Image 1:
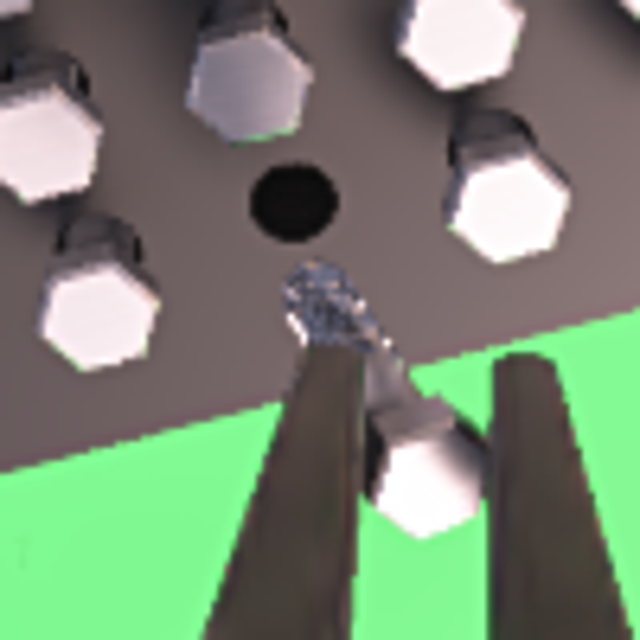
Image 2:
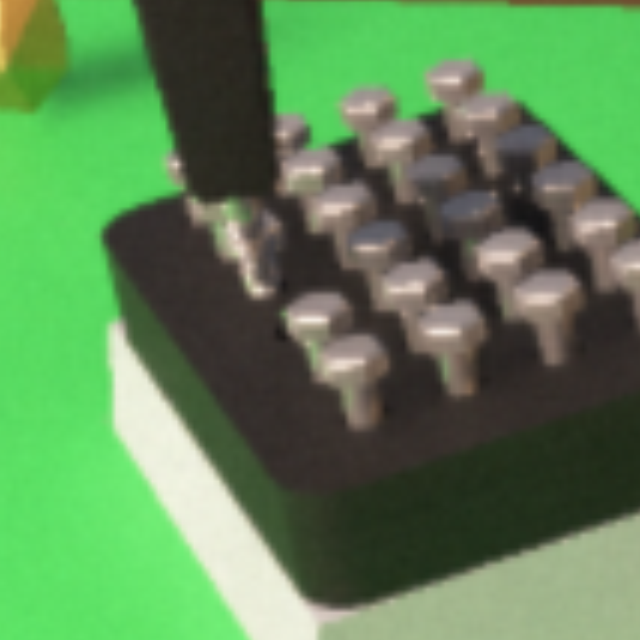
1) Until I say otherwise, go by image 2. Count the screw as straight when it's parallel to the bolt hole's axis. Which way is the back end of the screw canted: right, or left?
It's canted left.
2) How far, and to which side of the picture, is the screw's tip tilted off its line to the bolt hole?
3.1° to the right
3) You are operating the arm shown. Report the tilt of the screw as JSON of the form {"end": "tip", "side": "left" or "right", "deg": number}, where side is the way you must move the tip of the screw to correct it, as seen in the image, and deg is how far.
{"end": "tip", "side": "left", "deg": 3.1}
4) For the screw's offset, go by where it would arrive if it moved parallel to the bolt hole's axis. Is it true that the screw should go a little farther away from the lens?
Yes
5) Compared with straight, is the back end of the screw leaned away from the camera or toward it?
Toward the camera
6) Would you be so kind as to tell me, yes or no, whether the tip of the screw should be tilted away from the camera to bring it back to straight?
No
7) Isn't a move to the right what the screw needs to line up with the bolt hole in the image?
Yes
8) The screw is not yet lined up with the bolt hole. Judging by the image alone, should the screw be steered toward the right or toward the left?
Toward the right
